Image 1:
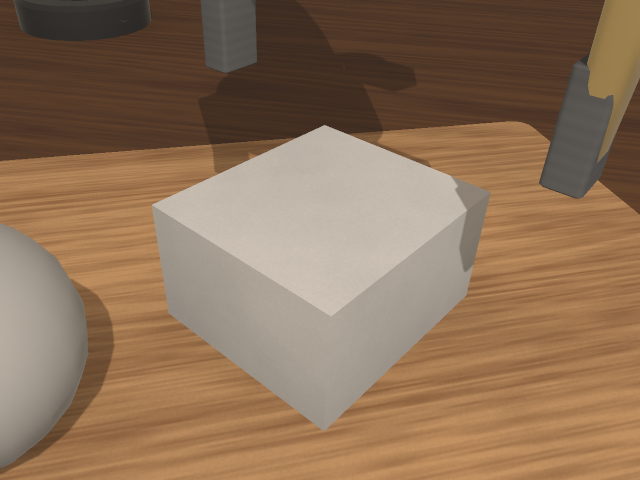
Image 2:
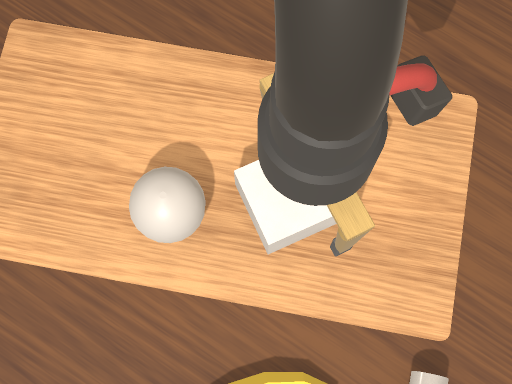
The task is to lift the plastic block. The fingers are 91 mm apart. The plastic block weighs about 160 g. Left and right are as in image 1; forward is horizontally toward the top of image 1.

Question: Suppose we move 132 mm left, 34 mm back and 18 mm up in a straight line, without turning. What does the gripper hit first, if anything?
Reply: Nothing
